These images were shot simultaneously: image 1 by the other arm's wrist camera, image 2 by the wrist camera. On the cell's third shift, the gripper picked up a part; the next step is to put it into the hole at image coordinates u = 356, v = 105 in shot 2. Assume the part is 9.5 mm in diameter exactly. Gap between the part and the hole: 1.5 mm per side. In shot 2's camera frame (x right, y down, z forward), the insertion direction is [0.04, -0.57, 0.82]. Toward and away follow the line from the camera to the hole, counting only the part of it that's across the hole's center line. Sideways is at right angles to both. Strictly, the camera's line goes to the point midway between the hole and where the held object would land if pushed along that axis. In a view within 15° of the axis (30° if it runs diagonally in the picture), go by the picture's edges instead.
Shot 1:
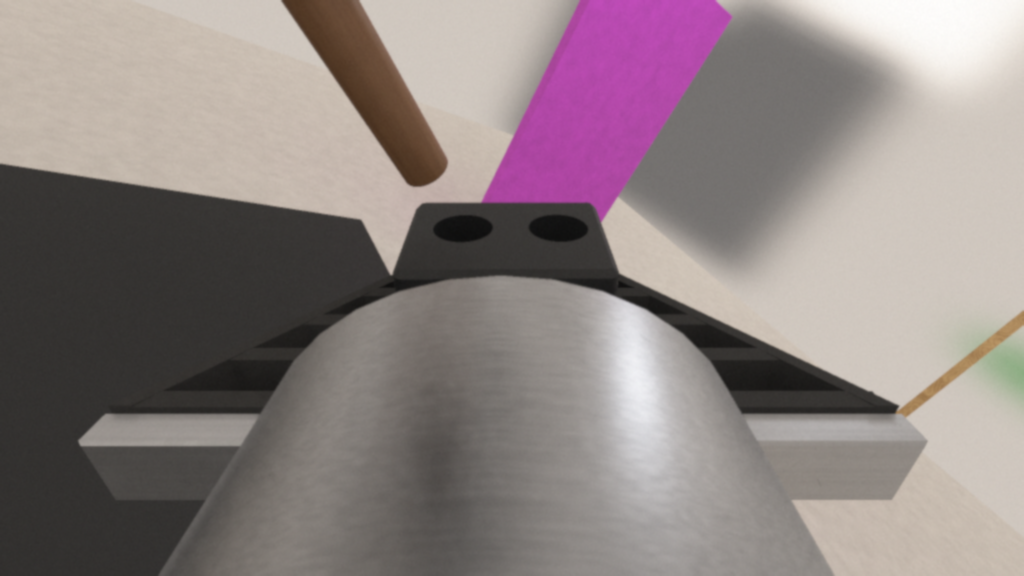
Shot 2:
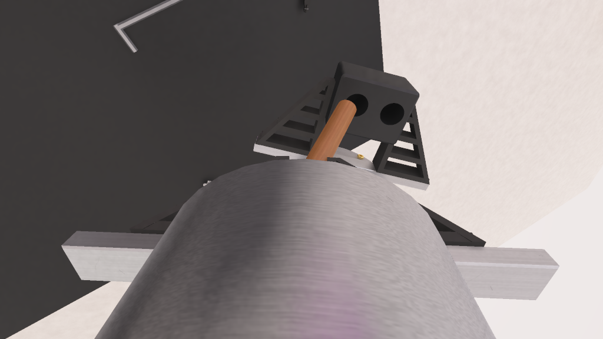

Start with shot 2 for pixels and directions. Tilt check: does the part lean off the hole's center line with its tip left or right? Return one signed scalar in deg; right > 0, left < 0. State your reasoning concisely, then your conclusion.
Tip at (346, 108)
30 mm back along its center line: (323, 150)
If it were straight, that would be at (353, 137)
The difference has a component of 33.8 px left
At about 2.48 px/mm, that's 33.8 / 2.48 = 13.6 mm
Its back end leans asin(13.6 / 30) = 27° that way, so its tip points right
Answer: +27

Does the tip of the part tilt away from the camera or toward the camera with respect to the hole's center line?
toward

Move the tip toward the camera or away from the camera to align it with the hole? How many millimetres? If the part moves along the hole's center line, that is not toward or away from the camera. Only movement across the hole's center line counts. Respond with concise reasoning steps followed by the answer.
Shot 2: tip at (346, 108), hole at (356, 105)
Shot 1: tip at (425, 169), hole at (463, 227)
Let g be the gap along the axis, d the offset away from shot 2's camera, and s the offset to the right in shot 2
s ≈ -4.7 mm
In shot 2 it looks -0.3 mm out along the axis: 0.39 g + 0.92 d + 0.04 s = -0.3
In shot 1 it looks 11.9 mm out along the axis: 0.89 g - 0.4 d + 0.21 s = 11.9
Solving: g = 12.1 mm, d = -5.3 mm
Answer: away, 5.3 mm

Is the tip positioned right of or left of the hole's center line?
left
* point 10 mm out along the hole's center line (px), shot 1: (460, 182)
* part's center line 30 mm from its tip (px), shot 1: (334, 22)
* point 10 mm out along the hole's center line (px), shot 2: (358, 113)
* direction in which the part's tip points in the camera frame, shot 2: [0.42, -0.72, 0.55]
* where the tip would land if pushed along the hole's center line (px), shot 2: (344, 99)
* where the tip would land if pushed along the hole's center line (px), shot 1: (431, 224)
